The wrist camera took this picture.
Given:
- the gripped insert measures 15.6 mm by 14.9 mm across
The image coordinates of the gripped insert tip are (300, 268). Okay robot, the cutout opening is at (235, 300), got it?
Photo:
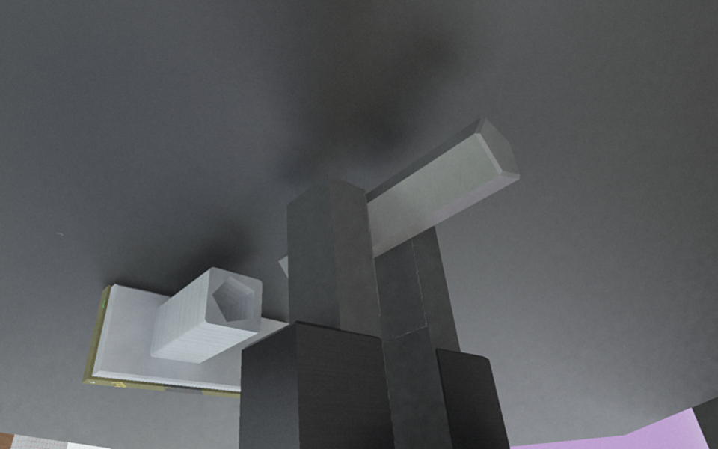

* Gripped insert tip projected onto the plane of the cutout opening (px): (235, 308)
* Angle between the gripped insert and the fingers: 90 deg
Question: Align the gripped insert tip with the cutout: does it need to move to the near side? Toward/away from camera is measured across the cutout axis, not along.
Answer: No
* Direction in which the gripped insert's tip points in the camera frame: [-0.68, 0.42, 0.60]
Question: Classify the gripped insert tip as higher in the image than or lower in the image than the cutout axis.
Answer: Lower
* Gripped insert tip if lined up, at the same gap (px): (299, 260)
